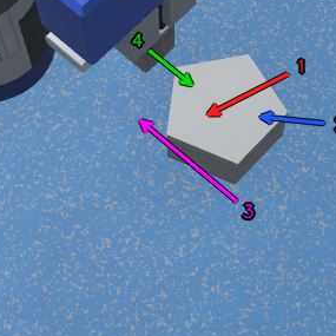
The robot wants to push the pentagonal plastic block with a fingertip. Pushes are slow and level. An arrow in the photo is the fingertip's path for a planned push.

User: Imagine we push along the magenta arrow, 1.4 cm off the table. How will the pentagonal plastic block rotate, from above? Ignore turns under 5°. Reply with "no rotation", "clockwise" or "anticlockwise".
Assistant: clockwise
